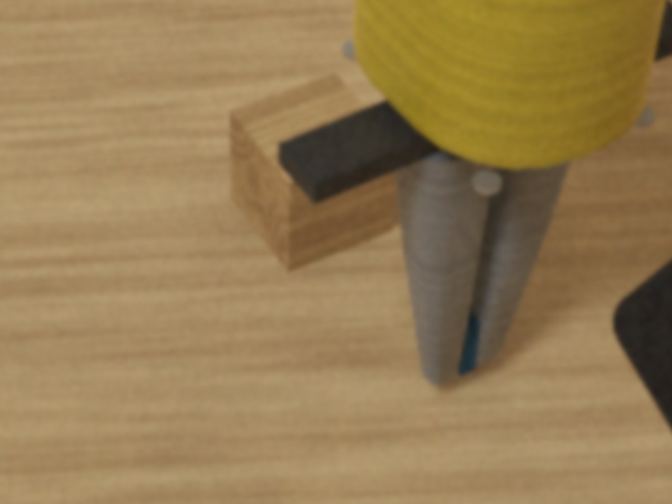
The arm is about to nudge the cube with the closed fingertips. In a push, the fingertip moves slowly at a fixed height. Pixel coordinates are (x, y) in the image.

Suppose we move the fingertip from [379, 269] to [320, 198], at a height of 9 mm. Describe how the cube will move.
It slides along with almost no turn.
